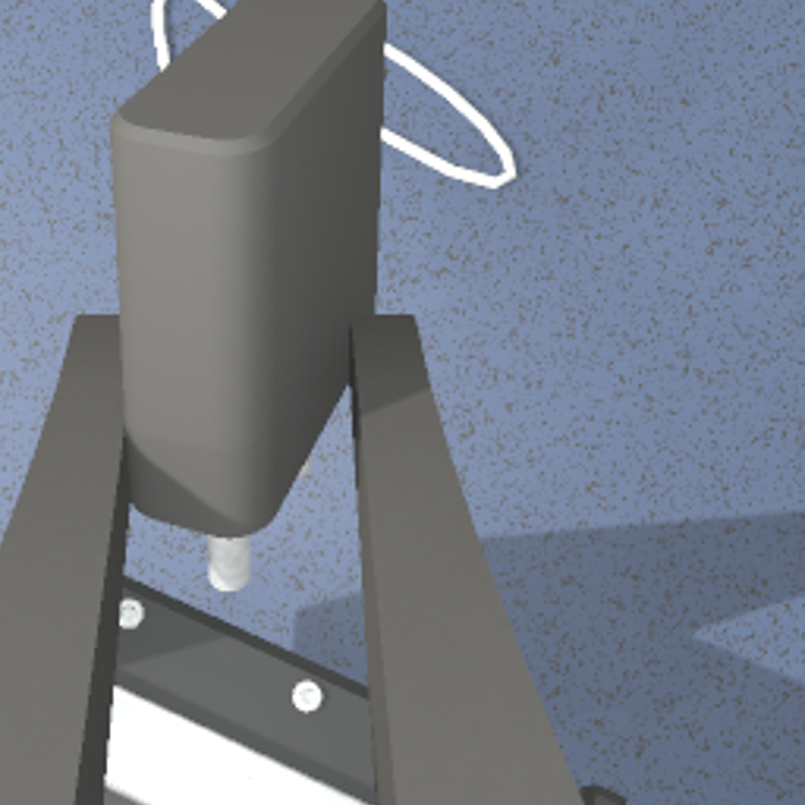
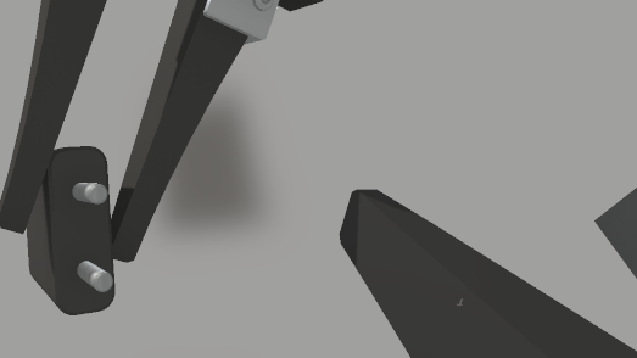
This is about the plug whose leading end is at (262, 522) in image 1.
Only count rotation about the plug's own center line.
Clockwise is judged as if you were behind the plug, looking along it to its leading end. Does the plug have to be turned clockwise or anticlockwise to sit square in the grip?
Anticlockwise
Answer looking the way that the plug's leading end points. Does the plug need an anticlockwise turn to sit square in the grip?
Yes
